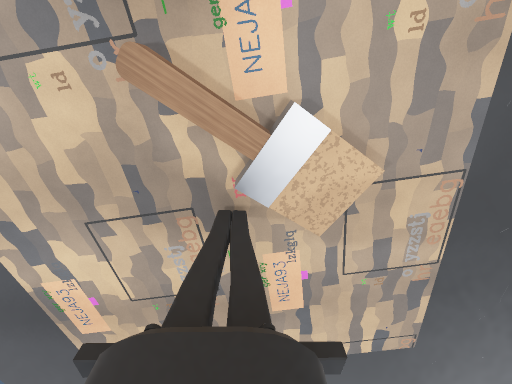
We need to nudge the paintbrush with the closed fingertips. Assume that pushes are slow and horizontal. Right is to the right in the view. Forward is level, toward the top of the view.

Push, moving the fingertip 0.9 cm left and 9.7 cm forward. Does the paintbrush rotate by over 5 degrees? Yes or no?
Yes
